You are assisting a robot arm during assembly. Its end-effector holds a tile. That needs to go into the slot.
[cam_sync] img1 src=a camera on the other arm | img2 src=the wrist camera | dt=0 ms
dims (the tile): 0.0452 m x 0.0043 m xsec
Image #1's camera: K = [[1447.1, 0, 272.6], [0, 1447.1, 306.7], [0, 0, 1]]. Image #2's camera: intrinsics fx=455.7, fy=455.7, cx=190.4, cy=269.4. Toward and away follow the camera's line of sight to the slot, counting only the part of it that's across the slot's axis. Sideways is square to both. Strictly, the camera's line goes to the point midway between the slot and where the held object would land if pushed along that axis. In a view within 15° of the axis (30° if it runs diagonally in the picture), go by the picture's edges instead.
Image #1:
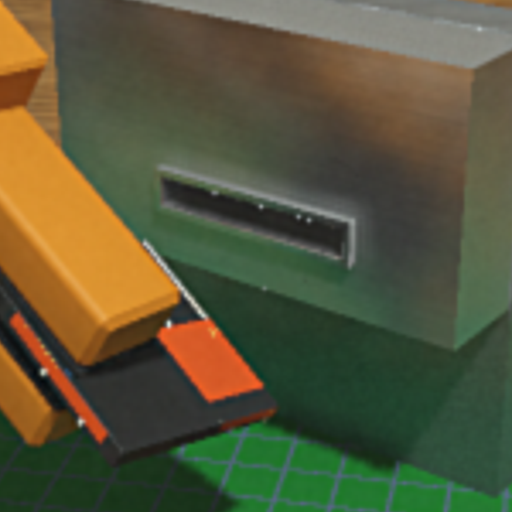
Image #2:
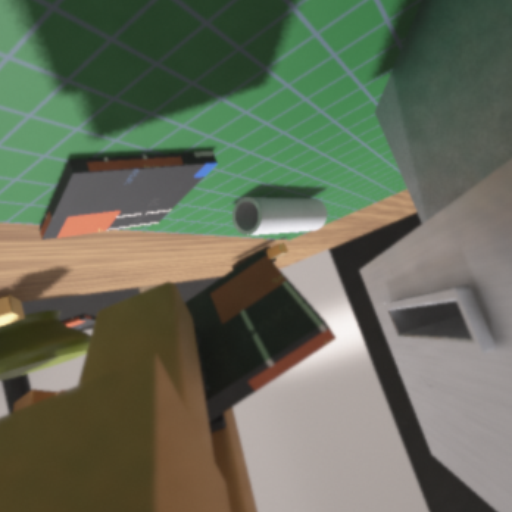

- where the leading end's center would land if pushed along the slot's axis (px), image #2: (384, 254)
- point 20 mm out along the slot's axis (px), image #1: (187, 248)
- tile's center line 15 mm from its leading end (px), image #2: (237, 321)
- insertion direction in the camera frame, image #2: [0.93, -0.33, -0.15]
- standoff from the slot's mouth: 21 mm
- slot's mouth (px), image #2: (419, 321)

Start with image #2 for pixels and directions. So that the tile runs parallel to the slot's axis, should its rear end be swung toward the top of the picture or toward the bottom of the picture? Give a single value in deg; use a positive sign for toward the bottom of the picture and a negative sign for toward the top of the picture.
-16

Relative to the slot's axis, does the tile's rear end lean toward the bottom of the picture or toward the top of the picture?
down
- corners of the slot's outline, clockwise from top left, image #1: (160, 177), (341, 229), (340, 258), (161, 204)
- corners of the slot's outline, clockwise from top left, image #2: (388, 310), (455, 301), (472, 340), (397, 334)
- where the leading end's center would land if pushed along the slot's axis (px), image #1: (268, 291)
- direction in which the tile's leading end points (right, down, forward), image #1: [0.57, -0.11, 0.82]
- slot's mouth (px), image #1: (247, 216)
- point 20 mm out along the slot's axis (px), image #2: (324, 351)

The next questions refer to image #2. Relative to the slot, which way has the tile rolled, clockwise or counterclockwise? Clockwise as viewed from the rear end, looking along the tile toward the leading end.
clockwise

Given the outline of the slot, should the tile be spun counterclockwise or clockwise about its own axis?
counterclockwise
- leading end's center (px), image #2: (292, 285)
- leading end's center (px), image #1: (206, 328)

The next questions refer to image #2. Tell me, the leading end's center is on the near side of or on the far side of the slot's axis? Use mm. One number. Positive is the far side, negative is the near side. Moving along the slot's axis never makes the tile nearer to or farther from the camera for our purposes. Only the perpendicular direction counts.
6

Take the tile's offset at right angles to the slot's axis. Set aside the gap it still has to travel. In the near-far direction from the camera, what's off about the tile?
It's too far from the camera.
